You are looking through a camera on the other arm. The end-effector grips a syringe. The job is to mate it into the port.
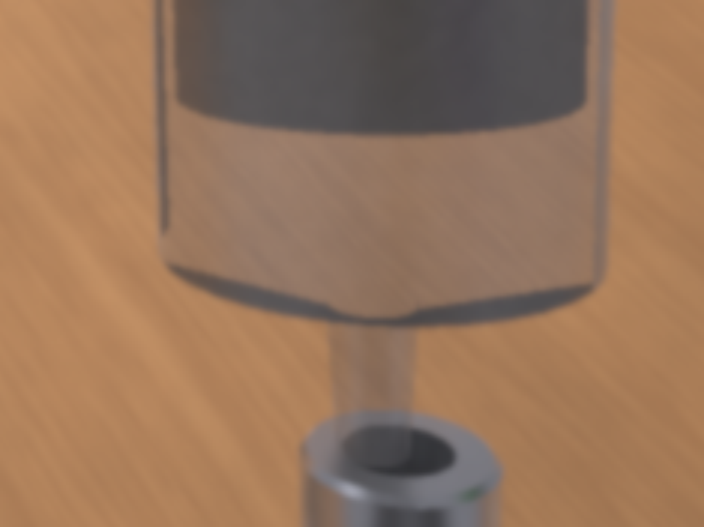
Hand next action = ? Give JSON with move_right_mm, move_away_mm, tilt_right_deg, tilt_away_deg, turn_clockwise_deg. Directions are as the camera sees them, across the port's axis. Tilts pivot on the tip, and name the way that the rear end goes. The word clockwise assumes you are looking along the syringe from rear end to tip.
{"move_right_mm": 1.4, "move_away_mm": 0.6, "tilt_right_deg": 0, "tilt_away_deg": 0, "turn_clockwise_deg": 0}

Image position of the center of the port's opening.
[398, 449]

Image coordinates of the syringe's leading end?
[372, 450]

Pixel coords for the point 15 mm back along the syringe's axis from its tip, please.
[371, 180]

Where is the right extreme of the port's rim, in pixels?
[456, 455]

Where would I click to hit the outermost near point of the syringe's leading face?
[371, 467]

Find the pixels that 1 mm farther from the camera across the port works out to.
8.7

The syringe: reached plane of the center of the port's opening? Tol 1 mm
yes

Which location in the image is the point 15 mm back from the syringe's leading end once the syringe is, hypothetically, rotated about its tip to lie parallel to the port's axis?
[371, 180]

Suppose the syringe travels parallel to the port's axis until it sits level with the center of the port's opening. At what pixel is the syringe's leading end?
[372, 452]
